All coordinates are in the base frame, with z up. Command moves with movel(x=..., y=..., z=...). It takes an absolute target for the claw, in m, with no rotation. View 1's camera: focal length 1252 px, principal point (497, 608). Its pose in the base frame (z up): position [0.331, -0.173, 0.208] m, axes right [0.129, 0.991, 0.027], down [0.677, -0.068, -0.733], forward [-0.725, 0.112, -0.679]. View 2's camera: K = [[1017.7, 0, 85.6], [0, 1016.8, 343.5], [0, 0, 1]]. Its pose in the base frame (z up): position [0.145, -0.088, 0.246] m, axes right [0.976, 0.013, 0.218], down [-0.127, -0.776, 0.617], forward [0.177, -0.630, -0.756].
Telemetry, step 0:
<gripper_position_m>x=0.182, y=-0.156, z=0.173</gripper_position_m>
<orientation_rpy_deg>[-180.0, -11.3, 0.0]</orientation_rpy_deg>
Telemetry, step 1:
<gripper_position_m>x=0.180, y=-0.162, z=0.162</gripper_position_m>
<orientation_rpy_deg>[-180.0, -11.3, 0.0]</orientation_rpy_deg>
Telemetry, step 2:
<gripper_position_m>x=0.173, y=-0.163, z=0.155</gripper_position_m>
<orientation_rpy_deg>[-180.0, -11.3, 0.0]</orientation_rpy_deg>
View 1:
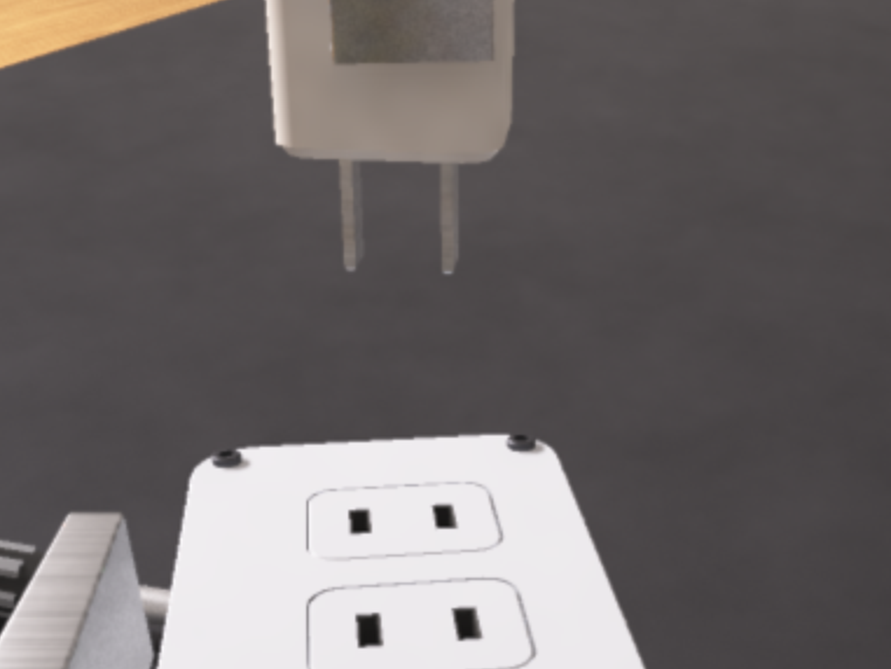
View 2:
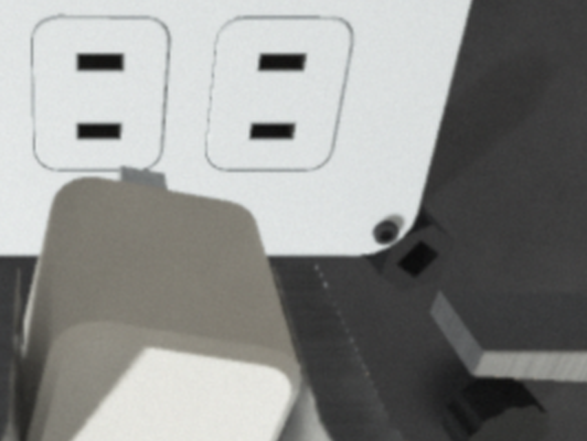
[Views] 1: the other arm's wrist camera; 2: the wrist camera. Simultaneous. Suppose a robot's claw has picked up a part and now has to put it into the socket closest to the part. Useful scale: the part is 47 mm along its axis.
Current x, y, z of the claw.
x=0.173, y=-0.163, z=0.155
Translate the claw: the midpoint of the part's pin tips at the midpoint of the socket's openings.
movel(x=0.178, y=-0.164, z=0.116)
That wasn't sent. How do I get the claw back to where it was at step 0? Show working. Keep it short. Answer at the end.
Now at x=0.173, y=-0.163, z=0.155
Move by x=0.009, y=0.007, z=0.018
x: 0.173 + 0.009 = 0.182
y: -0.163 + 0.007 = -0.156
z: 0.155 + 0.018 = 0.173
=> movel(x=0.182, y=-0.156, z=0.173)
